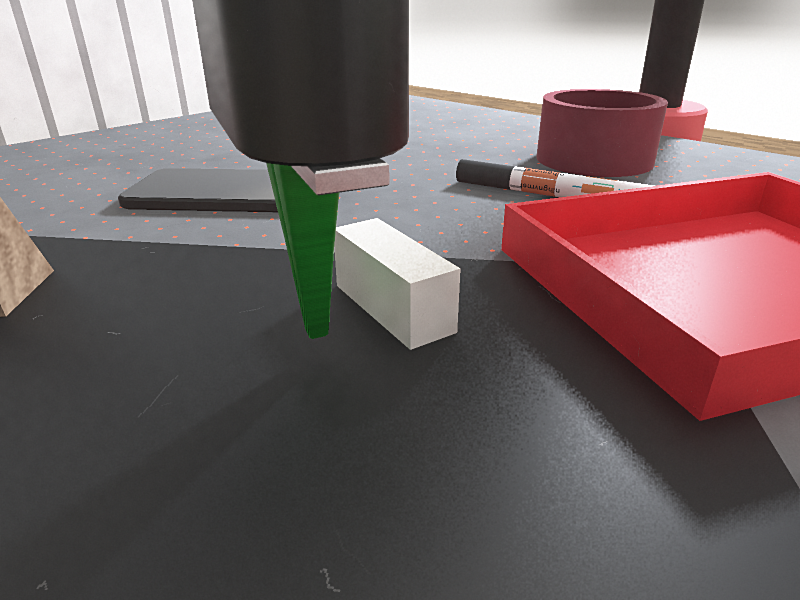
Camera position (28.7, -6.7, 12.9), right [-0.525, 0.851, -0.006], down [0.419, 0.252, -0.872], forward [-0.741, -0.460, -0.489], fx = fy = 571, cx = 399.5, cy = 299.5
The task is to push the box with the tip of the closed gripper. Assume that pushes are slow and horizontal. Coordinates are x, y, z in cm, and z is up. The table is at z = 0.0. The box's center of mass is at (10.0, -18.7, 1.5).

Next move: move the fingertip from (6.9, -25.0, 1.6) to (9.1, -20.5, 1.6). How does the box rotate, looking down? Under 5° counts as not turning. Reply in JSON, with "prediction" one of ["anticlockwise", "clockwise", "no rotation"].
{"prediction": "no rotation"}
